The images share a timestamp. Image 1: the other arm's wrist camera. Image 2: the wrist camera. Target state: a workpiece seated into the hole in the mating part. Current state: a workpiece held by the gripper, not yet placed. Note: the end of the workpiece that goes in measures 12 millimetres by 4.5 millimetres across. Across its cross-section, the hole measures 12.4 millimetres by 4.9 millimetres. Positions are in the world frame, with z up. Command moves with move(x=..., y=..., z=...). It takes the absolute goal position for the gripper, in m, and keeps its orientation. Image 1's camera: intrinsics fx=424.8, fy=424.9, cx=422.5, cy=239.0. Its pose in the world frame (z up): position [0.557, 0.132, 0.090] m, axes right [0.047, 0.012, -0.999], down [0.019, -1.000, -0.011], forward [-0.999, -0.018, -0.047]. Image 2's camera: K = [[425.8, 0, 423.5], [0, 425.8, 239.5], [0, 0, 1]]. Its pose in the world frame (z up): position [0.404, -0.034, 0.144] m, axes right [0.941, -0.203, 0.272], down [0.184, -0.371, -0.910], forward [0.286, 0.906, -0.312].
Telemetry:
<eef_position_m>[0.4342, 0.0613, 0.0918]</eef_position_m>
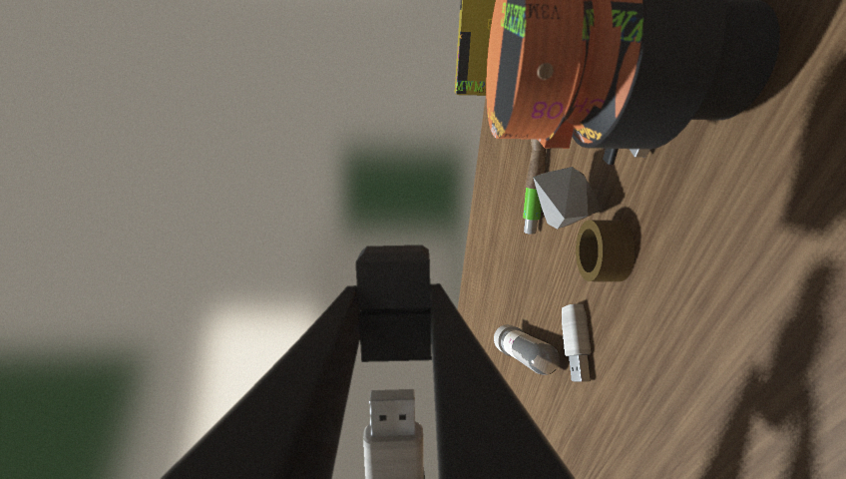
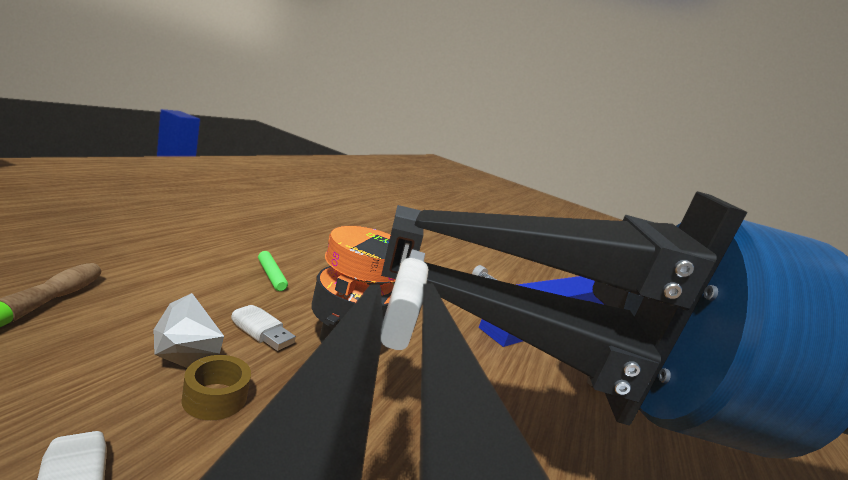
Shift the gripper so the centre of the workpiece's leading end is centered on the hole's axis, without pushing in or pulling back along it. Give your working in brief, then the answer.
Now at [0.4342, 0.0613, 0.0918]
Move by [-0.0040, 0.0009, -0.0017]
x: 0.4342 - 0.0040 = 0.4302
y: 0.0613 + 0.0009 = 0.0622
z: 0.0918 - 0.0017 = 0.0901
=> move(x=0.4302, y=0.0622, z=0.0901)
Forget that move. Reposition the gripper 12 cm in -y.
move(x=0.4342, y=-0.0587, z=0.0918)
